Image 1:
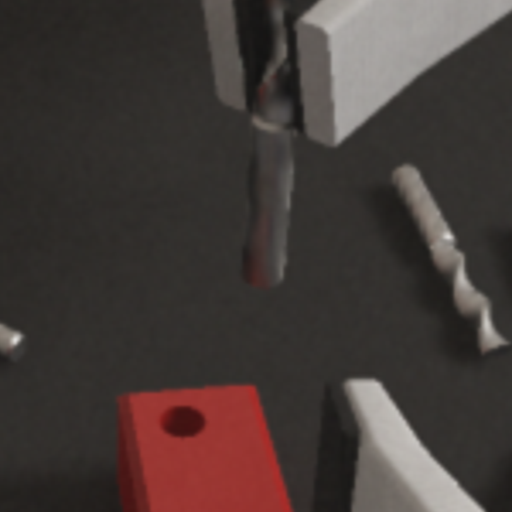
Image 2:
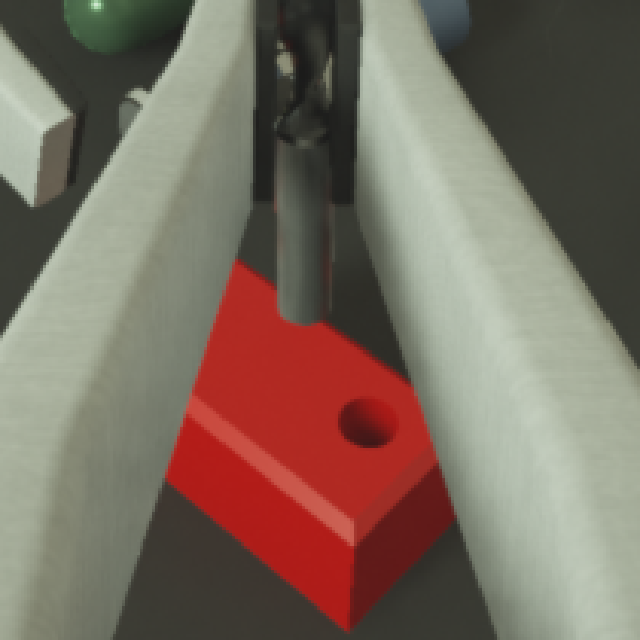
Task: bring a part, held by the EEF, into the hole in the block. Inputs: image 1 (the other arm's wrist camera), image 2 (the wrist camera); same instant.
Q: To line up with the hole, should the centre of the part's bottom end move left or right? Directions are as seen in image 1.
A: left

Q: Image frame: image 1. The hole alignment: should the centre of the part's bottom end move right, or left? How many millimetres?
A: left, 11 mm

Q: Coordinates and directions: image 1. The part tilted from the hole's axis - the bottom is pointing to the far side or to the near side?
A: far side

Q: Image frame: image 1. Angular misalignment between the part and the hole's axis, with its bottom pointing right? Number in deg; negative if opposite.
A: 1
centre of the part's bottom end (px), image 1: (261, 277)
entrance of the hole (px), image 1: (182, 421)
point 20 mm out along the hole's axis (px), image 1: (186, 331)
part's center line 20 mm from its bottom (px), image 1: (270, 171)
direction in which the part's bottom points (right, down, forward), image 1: [0.04, 0.73, 0.68]
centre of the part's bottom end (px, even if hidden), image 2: (304, 308)
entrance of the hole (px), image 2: (368, 422)
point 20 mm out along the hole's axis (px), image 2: (375, 326)
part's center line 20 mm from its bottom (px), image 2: (305, 187)
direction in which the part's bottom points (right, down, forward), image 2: [0.02, 0.80, 0.60]
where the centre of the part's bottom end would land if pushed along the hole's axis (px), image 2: (300, 465)
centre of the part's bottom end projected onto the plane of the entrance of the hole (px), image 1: (248, 425)
